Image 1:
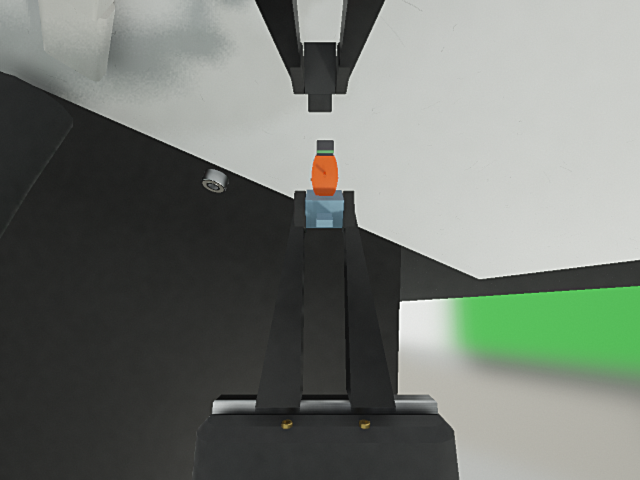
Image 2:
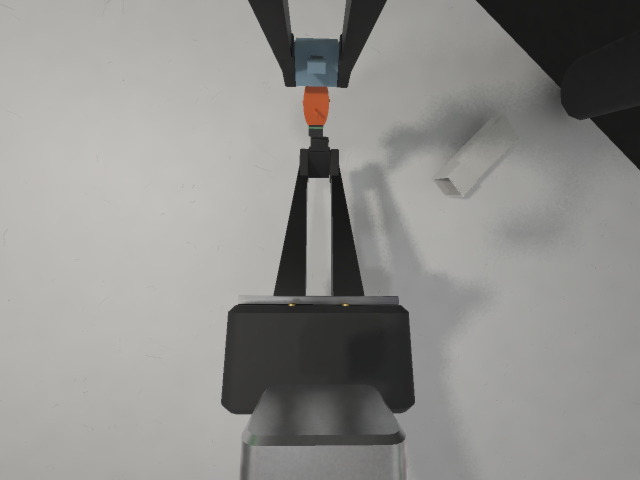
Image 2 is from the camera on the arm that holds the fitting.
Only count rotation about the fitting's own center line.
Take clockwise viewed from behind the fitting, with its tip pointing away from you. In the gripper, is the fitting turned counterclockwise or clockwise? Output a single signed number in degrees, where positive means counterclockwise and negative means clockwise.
0
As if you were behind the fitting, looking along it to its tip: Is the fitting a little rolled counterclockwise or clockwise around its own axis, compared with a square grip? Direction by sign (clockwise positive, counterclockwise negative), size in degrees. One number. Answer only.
0
